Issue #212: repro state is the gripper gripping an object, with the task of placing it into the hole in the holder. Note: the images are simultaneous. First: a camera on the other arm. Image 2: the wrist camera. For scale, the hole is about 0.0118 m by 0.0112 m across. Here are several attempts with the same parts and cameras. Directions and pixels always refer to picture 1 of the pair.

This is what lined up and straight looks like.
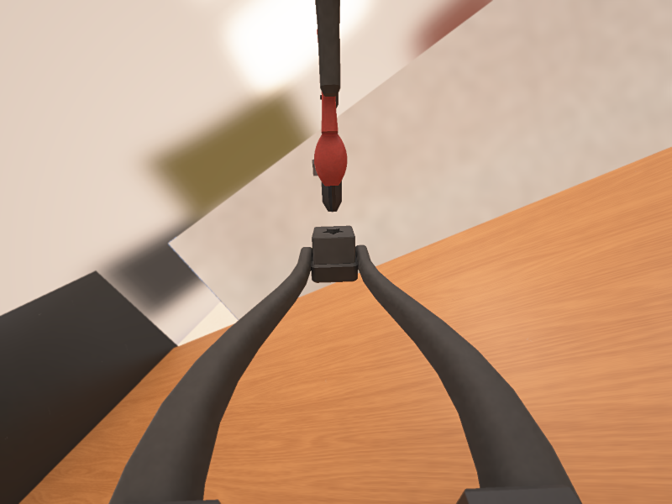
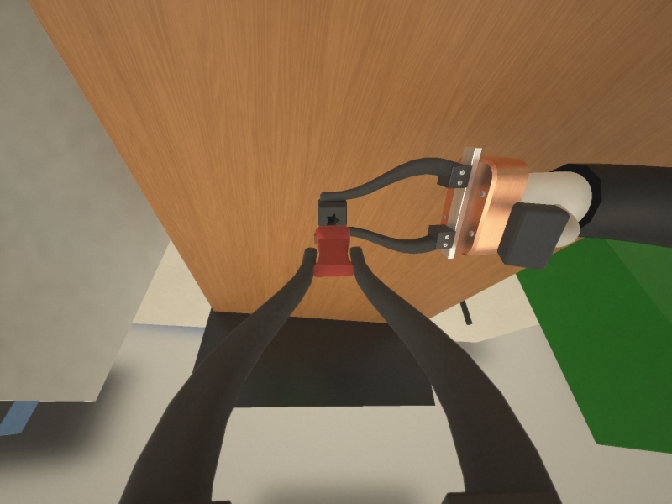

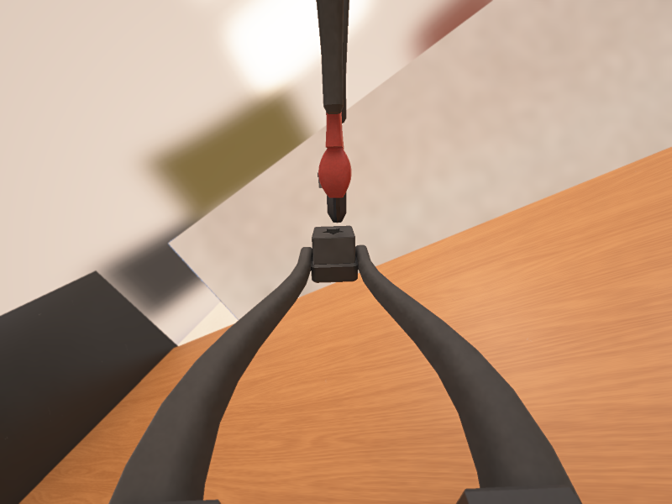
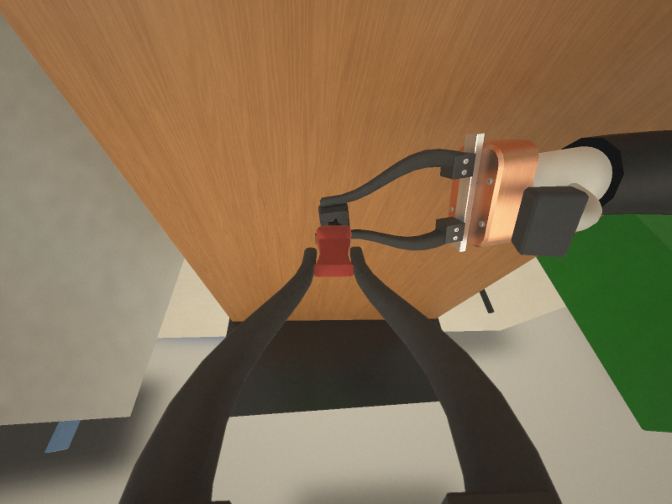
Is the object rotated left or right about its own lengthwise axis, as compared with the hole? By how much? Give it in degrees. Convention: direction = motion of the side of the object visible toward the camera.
left, 6°
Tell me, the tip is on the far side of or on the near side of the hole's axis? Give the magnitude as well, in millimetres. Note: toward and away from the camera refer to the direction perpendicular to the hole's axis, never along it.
far side, 0.4 mm
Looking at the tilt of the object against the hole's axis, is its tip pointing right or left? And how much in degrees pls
0°
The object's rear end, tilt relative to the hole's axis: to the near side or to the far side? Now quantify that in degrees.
far side, 1°
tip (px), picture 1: (337, 222)
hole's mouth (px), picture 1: (333, 231)
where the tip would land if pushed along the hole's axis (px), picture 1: (337, 230)
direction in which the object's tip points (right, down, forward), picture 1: [0.03, 0.93, 0.37]

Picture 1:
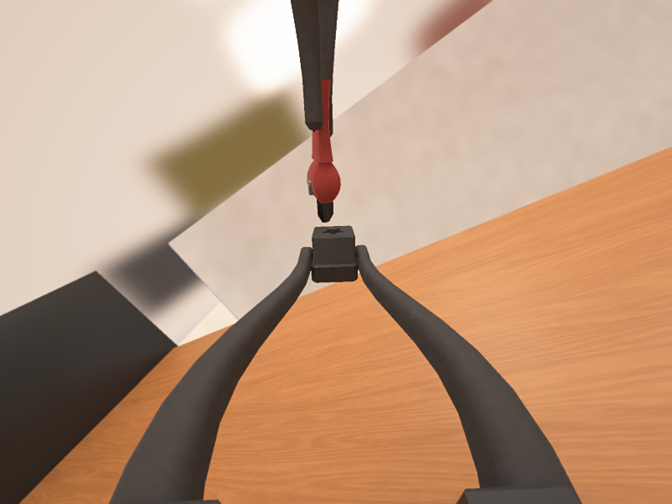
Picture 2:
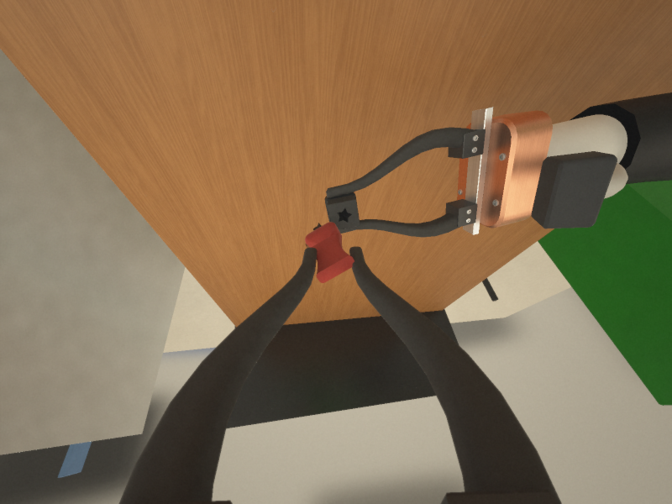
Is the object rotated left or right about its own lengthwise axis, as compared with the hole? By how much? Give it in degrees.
right, 17°
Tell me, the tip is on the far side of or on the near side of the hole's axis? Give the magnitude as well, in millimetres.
far side, 20.3 mm
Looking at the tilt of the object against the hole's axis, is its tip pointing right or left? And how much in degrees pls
0°
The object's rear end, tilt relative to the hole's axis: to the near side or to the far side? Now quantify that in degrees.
near side, 8°
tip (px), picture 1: (325, 221)
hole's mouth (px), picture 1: (333, 231)
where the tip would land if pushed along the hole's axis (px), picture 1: (325, 222)
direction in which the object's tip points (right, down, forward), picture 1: [0.03, 0.86, 0.50]

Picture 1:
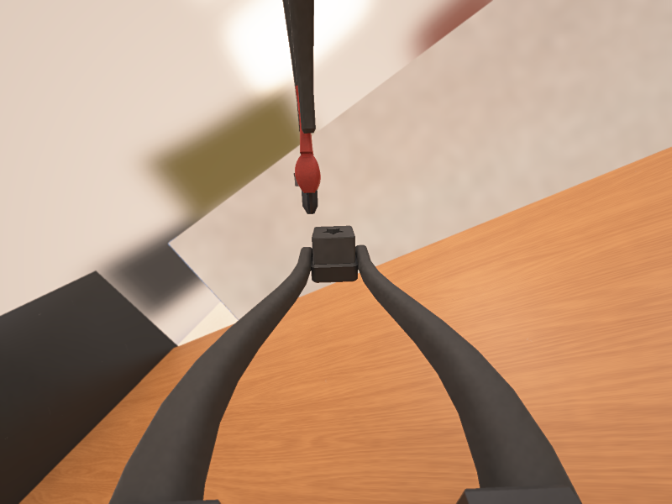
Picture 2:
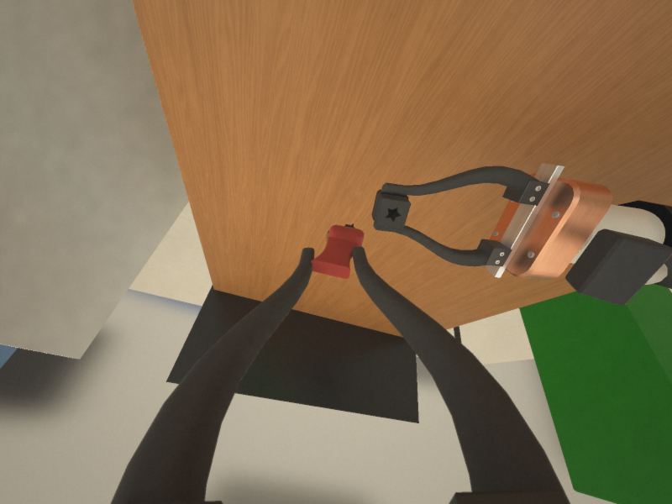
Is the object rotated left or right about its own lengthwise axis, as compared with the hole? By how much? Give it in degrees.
right, 1°
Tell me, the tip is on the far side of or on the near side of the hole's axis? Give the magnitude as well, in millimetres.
far side, 29.6 mm
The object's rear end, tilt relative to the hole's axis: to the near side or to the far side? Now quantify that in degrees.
far side, 10°
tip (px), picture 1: (311, 214)
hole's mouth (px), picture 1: (333, 231)
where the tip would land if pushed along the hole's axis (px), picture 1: (311, 219)
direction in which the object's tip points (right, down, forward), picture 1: [0.04, 0.97, 0.22]

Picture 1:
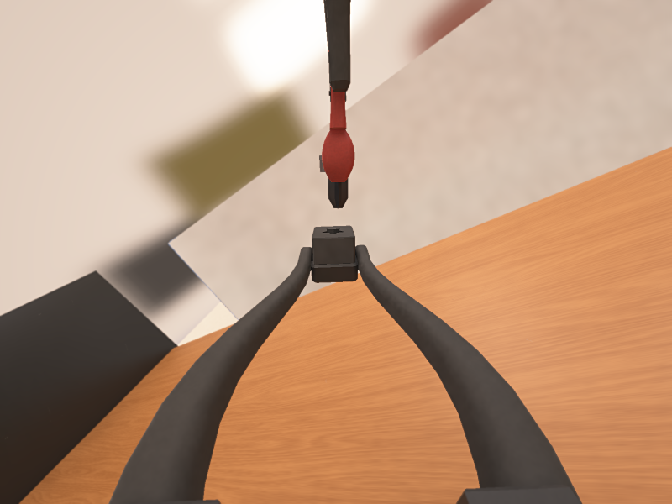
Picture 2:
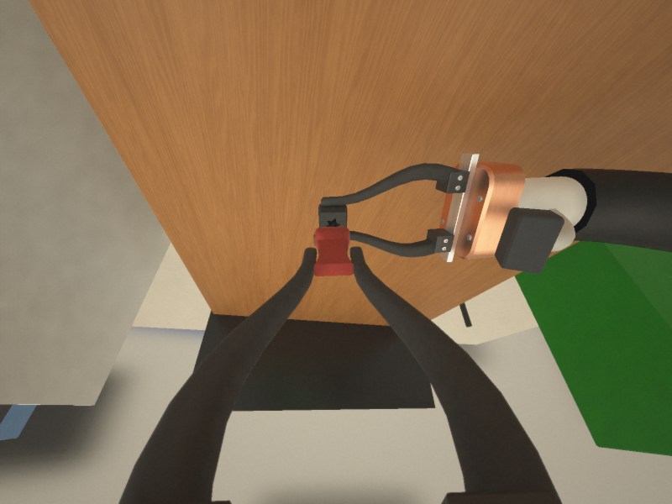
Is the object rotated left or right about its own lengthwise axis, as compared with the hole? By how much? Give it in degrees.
0°
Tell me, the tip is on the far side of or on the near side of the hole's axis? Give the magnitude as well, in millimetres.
far side, 1.1 mm
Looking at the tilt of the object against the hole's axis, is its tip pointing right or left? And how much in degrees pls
left, 1°
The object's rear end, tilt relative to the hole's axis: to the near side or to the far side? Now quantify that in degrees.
0°
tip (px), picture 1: (338, 207)
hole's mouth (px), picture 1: (333, 231)
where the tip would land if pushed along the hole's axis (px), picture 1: (338, 230)
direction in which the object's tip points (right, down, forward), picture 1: [0.01, 0.92, 0.39]

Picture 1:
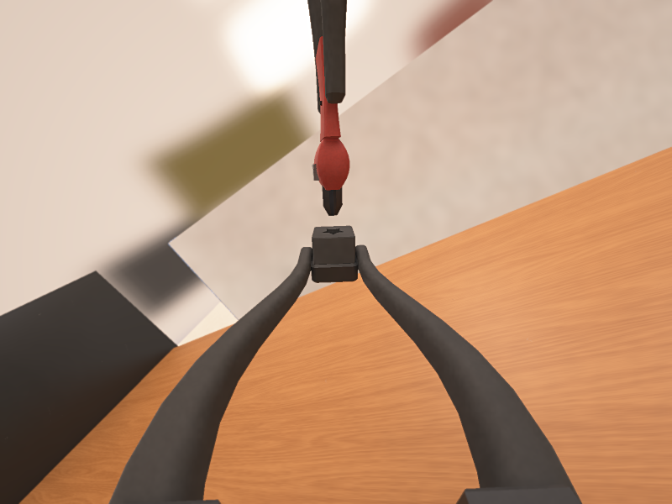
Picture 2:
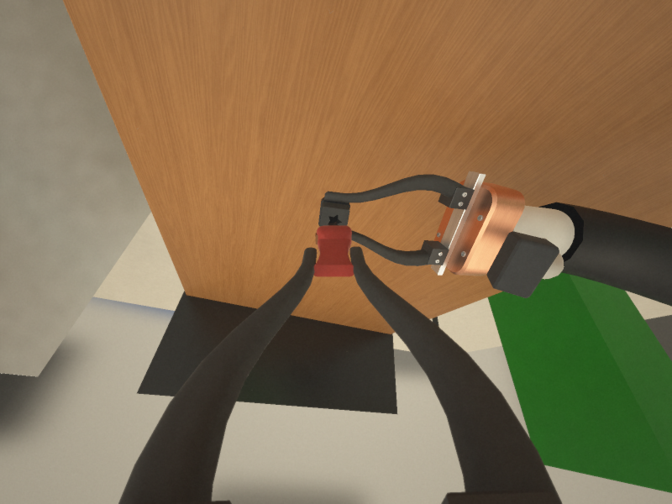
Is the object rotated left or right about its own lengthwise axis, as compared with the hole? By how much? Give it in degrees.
right, 9°
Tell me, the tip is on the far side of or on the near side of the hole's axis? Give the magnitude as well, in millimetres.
0.0 mm
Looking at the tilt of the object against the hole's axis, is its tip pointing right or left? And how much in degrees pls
0°
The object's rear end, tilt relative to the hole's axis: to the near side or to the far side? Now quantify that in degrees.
far side, 1°
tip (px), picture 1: (332, 215)
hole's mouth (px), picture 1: (333, 231)
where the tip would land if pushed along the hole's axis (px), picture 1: (333, 231)
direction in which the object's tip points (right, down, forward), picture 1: [0.03, 0.93, 0.37]
